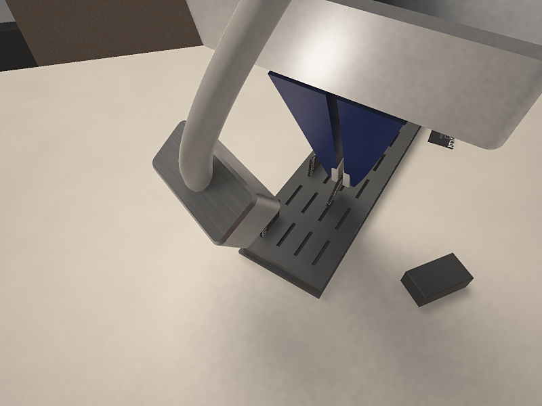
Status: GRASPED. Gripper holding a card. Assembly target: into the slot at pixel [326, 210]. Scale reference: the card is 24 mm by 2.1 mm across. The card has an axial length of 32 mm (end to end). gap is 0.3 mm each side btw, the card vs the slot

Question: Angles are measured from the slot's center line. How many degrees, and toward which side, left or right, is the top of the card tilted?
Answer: 8.3 degrees, right
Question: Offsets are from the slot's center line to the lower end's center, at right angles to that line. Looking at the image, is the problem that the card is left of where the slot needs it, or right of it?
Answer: It's right of it.
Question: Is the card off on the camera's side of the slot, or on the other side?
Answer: the other side
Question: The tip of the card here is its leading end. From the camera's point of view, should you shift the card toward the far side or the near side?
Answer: The near side
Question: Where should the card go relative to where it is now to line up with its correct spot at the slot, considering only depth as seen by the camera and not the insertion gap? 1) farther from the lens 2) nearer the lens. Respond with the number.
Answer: 2
